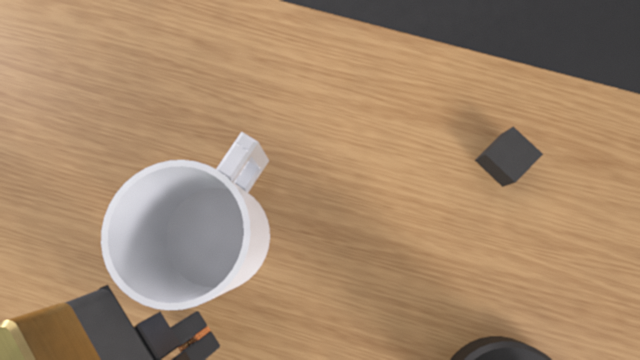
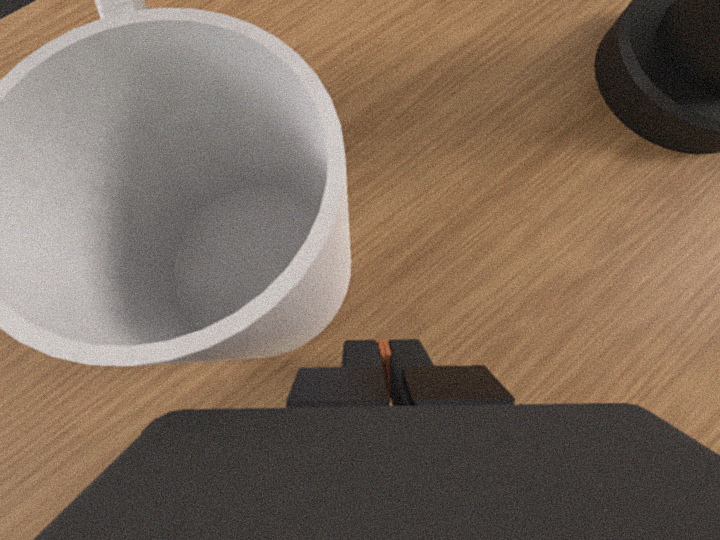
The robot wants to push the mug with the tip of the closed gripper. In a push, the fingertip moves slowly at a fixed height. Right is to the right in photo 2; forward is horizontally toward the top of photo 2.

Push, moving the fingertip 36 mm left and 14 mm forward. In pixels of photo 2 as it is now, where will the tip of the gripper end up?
(287, 324)

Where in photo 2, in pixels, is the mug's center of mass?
(227, 225)

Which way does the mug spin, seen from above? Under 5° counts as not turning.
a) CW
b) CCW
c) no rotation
a
